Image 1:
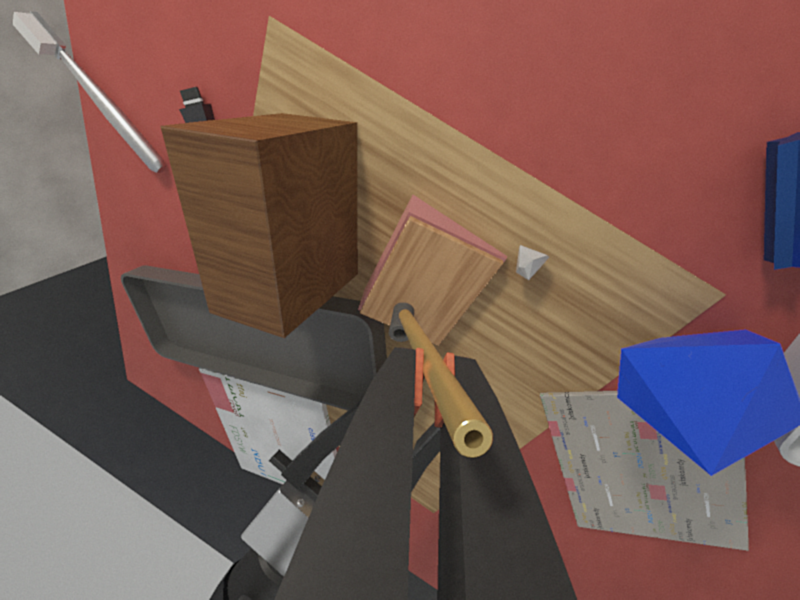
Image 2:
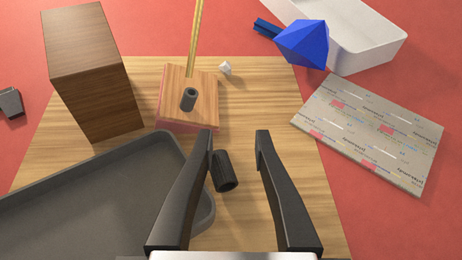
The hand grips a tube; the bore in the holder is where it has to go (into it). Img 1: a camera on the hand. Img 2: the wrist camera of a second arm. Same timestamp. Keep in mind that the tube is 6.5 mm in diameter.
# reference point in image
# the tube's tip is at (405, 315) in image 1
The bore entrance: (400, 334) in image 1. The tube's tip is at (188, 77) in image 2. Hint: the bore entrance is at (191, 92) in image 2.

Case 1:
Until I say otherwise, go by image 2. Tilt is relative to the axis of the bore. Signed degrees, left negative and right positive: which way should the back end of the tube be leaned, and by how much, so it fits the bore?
+10°

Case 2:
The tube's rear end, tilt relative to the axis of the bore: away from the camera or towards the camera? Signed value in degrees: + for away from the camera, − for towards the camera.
32

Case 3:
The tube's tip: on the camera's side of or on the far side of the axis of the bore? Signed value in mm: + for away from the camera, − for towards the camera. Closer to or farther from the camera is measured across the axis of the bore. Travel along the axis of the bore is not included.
14

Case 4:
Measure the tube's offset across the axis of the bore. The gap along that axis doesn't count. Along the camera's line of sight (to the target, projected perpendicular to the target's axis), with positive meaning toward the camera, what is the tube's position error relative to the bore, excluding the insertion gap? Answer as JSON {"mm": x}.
{"mm": -14}

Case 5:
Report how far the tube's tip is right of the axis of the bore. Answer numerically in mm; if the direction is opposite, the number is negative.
-7

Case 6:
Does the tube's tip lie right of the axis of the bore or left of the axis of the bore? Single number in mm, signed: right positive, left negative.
-7
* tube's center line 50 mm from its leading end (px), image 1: (416, 335)
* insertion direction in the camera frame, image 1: [0.11, -0.62, 0.77]
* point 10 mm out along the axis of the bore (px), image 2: (194, 84)
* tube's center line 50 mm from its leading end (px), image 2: (197, 17)
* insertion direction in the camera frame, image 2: [-0.35, 0.57, 0.74]
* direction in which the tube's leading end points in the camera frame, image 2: [-0.20, 0.93, 0.31]
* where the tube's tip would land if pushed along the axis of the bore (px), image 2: (188, 79)
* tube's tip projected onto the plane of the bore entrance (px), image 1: (405, 313)
